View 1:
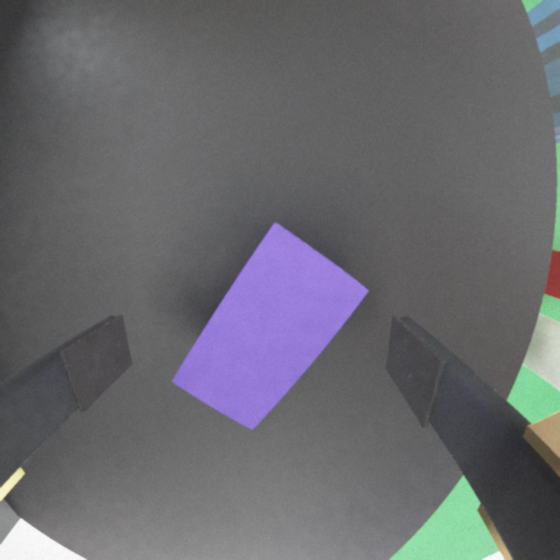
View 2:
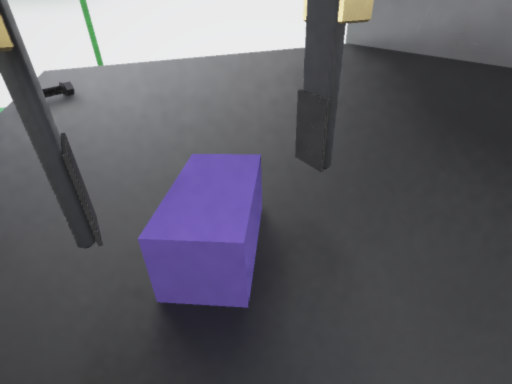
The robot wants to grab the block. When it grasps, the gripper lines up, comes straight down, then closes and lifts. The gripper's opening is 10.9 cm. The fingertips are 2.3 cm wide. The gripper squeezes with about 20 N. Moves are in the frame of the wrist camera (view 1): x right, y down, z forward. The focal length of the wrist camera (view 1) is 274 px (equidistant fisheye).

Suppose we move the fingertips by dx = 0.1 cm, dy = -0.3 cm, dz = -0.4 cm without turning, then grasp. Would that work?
Yes.

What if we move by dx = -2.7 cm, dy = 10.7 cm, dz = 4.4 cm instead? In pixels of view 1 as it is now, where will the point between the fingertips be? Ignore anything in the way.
(223, 478)

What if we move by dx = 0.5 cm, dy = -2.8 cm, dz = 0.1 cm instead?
(263, 273)

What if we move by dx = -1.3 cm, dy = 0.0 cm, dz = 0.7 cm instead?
(222, 341)

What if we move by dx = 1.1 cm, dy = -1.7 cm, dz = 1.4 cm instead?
(279, 300)
